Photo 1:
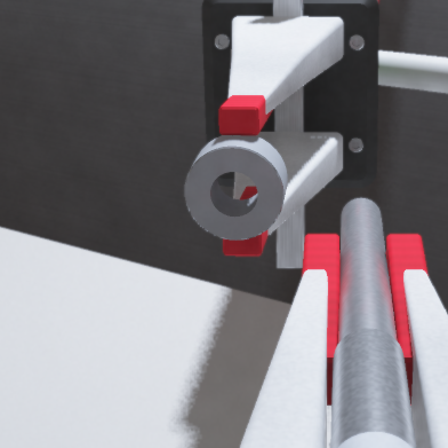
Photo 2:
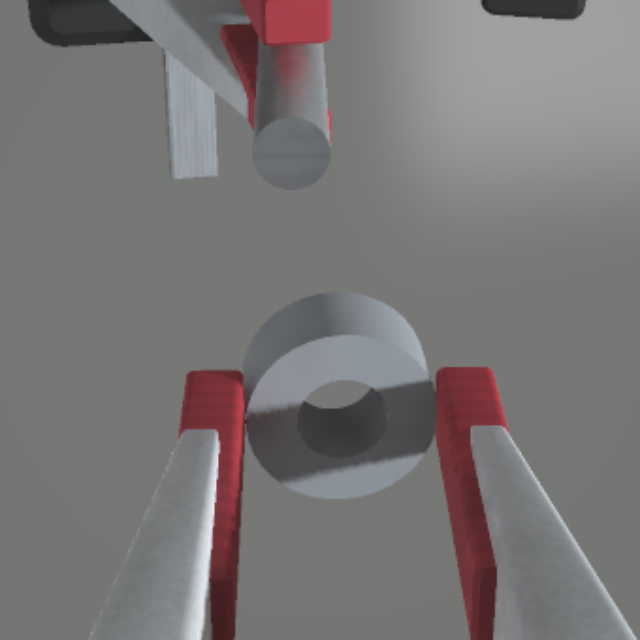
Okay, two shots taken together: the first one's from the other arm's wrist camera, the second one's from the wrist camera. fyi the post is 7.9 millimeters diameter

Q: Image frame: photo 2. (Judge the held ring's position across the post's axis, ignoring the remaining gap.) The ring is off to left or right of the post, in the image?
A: Right
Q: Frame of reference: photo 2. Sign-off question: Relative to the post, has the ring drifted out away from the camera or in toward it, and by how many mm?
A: Out away from the camera, 25 mm
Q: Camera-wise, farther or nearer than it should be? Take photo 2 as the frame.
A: Farther
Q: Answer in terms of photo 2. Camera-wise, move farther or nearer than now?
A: Nearer
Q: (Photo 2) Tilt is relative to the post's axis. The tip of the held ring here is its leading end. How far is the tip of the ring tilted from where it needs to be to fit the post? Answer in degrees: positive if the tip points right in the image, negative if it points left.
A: -4°
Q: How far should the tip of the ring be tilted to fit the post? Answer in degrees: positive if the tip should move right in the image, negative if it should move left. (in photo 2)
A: +4°
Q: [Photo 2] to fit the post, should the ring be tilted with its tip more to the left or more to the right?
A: right
